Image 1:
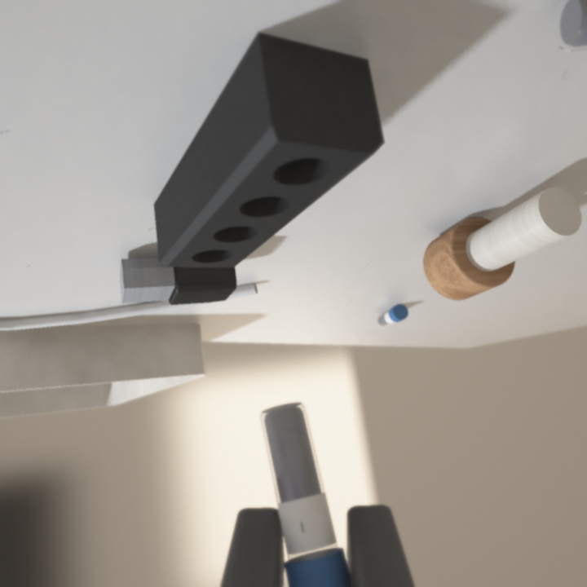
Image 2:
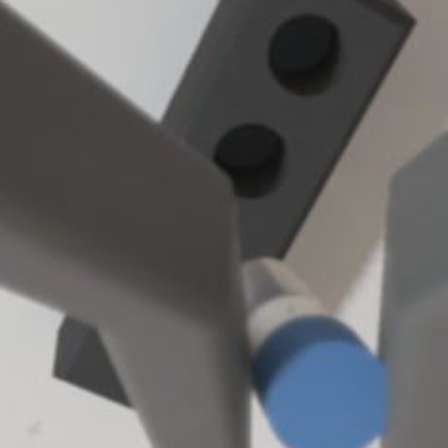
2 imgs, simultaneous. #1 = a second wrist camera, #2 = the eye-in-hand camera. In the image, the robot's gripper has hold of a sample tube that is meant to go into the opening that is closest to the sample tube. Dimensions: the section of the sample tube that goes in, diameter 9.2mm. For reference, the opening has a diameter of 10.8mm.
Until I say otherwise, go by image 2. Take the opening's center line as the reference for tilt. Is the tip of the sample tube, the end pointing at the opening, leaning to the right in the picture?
No
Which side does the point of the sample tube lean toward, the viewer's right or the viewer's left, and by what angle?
The viewer's left, 6°
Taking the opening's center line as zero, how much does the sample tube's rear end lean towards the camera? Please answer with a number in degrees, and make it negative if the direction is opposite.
6
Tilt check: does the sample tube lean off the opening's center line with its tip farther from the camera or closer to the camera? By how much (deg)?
farther, 6°
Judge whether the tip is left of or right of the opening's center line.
left
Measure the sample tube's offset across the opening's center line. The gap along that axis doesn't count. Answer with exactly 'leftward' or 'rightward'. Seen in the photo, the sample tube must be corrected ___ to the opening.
rightward
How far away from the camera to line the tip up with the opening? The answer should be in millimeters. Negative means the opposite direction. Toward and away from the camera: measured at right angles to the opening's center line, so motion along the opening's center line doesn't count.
-2.3
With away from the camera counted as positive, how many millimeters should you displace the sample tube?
-2.3 mm
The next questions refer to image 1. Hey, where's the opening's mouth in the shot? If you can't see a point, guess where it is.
x=264, y=207
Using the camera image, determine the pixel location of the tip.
x=281, y=407
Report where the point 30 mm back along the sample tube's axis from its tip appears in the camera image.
x=317, y=573
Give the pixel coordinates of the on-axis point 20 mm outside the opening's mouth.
x=277, y=299
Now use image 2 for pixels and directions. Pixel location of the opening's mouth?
x=251, y=161
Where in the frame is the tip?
x=261, y=296
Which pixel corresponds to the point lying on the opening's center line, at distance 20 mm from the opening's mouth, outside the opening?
x=264, y=209
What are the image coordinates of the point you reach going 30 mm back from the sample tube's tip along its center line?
x=317, y=383
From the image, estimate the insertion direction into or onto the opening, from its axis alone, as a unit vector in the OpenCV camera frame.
[-0.13, -0.51, 0.85]
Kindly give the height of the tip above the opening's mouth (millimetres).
41.2 mm
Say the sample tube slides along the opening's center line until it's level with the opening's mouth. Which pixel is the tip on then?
x=236, y=182
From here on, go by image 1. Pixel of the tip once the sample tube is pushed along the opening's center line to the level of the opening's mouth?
x=255, y=213
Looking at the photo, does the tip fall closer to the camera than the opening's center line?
no
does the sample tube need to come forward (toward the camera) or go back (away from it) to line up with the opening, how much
forward, 2.9 mm
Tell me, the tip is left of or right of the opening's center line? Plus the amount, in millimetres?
left, 2.2 mm
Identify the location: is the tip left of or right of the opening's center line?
left
